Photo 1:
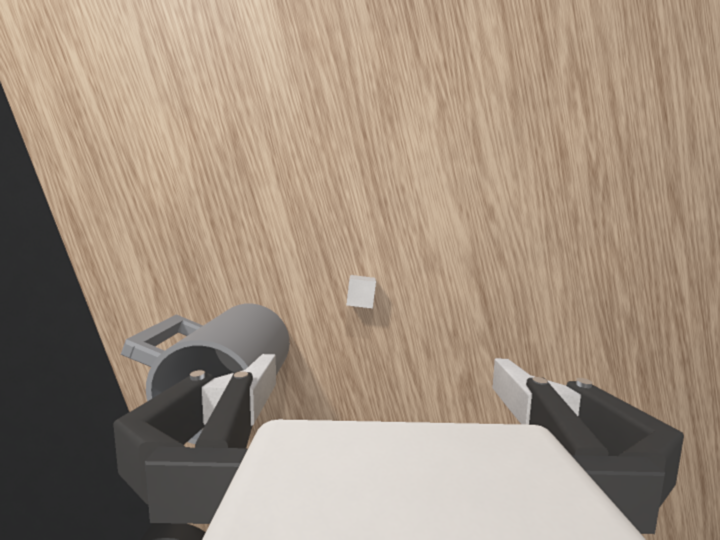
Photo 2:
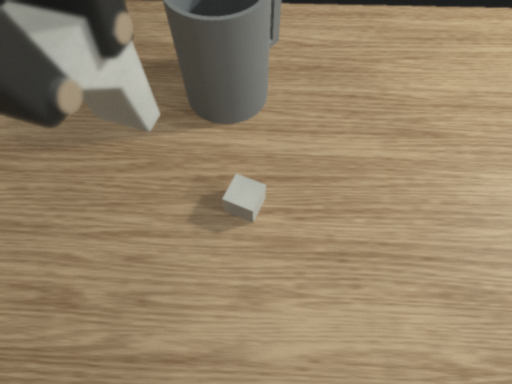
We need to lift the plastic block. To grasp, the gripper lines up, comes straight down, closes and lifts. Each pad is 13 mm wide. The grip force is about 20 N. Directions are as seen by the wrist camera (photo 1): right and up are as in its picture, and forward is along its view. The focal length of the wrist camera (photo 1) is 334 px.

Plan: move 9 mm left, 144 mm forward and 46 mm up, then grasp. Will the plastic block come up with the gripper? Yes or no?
No

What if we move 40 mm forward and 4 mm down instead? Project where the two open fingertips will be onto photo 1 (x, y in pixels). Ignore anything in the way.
(294, 355) and (464, 358)

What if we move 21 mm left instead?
(225, 369) and (442, 373)
